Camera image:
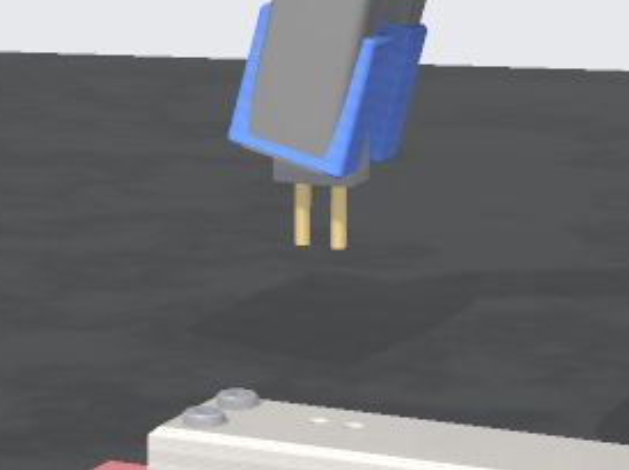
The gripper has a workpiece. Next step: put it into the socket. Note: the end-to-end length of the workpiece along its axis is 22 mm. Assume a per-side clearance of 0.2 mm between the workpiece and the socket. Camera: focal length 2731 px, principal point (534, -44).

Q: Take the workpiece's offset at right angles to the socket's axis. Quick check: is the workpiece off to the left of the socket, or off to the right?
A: It's off to the left.

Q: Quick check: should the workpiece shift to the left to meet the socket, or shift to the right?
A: It should shift to the right.

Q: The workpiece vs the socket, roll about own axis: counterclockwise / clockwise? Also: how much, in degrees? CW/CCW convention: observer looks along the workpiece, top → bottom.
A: counterclockwise, 2 degrees

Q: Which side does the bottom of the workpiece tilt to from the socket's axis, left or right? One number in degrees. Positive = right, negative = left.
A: 1

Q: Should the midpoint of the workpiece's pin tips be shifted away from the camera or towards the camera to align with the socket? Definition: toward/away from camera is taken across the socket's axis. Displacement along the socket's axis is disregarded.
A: away

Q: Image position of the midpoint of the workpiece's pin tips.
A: (320, 245)

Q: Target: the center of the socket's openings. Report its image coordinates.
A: (335, 423)

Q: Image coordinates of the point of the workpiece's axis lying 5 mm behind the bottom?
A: (320, 208)

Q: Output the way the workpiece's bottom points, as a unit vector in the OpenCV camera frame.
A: [-0.02, 0.99, 0.12]

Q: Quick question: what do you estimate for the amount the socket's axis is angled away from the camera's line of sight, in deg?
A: 75 degrees

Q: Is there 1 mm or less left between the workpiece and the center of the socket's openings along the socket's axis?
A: no

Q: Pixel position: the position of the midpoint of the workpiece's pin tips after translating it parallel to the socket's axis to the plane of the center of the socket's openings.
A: (315, 429)

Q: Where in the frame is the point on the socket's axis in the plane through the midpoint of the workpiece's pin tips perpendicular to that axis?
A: (340, 241)
